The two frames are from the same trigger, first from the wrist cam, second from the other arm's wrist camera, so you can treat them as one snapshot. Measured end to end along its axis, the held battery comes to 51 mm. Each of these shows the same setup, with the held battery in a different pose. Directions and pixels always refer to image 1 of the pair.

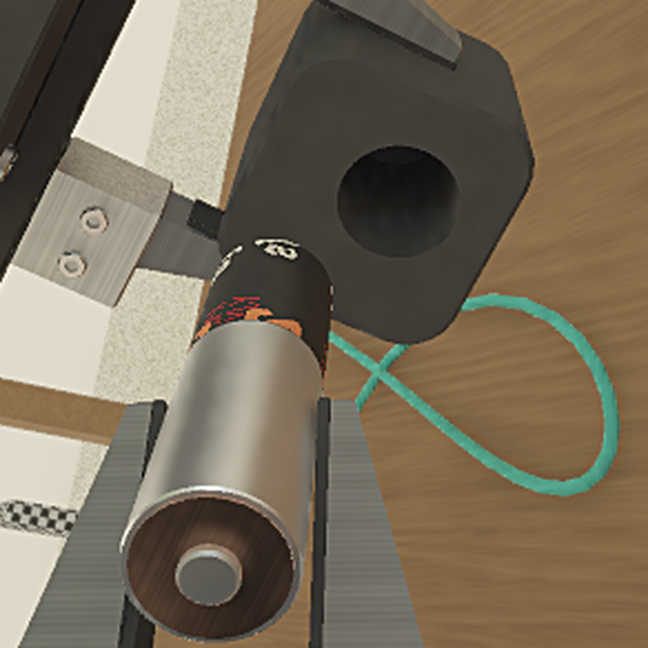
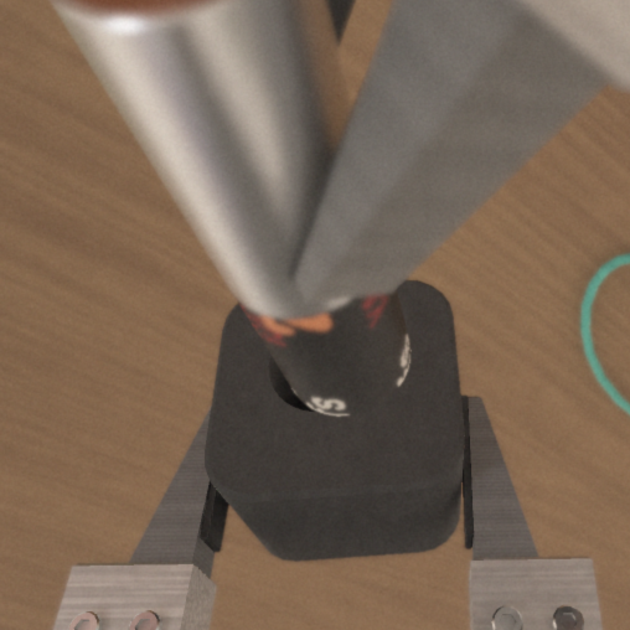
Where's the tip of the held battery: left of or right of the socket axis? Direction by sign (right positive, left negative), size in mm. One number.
-14.6
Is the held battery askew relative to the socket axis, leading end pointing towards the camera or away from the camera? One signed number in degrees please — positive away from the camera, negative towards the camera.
5
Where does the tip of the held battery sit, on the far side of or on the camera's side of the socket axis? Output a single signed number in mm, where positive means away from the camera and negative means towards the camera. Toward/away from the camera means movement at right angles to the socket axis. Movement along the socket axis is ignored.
2.2
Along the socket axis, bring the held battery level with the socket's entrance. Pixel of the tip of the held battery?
(289, 207)
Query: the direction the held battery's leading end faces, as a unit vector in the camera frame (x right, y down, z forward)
[0.00, -0.29, 0.96]

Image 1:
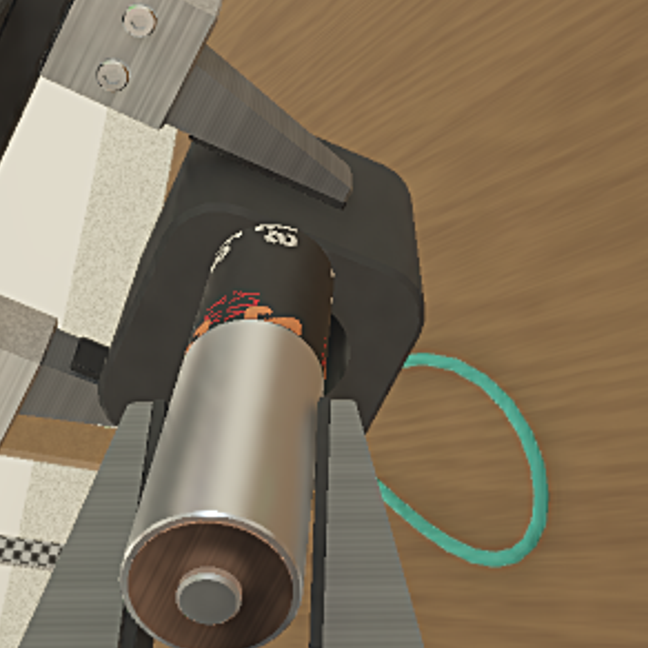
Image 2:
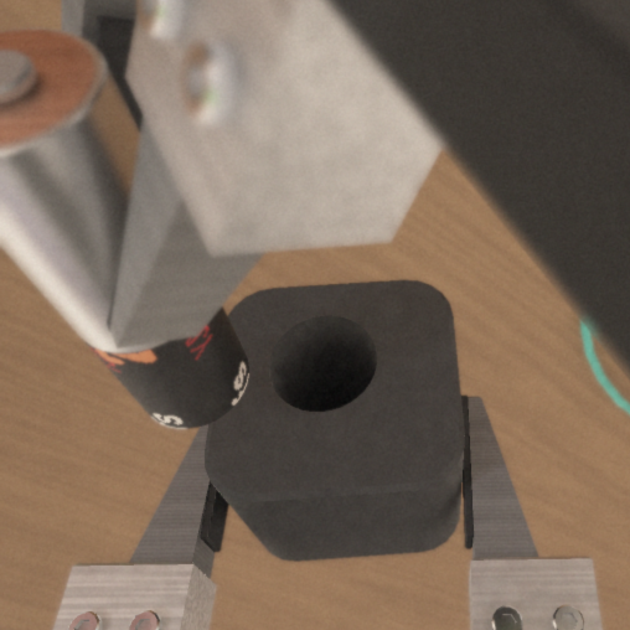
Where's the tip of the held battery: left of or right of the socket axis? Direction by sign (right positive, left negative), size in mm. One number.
-2.4
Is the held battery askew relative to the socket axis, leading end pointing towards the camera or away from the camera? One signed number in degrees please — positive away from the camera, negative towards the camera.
0
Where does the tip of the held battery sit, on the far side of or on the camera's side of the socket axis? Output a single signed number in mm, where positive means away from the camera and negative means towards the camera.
-16.7
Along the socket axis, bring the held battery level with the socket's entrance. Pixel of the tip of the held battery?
(277, 235)
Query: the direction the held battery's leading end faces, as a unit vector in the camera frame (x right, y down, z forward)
[0.00, -0.37, 0.93]
